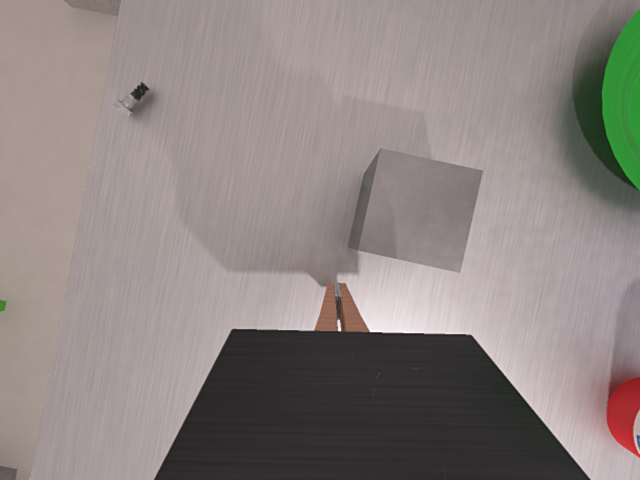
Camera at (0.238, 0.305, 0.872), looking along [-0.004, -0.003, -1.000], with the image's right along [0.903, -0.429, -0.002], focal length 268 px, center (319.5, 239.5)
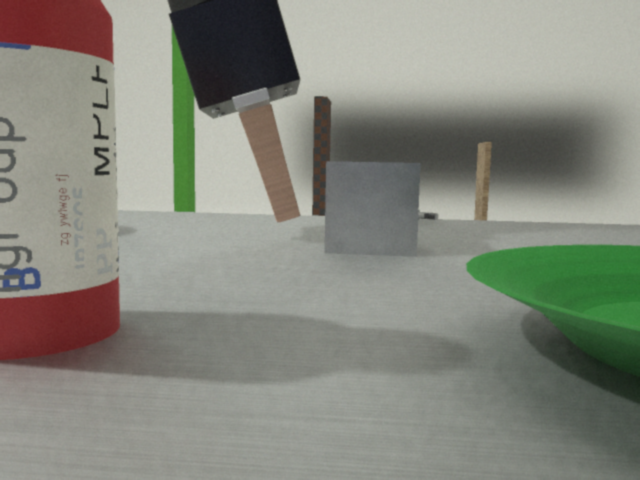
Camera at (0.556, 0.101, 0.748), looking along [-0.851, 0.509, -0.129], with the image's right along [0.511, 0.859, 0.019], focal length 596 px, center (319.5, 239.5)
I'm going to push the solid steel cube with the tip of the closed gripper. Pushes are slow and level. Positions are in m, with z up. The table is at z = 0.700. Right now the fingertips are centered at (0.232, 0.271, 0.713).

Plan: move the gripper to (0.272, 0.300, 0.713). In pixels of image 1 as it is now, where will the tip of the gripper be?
(375, 221)

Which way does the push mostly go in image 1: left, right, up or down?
up

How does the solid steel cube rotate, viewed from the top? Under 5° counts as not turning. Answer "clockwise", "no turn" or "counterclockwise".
clockwise

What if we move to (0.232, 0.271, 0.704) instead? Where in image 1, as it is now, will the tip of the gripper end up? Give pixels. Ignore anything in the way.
(335, 290)

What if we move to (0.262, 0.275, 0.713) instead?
(378, 267)
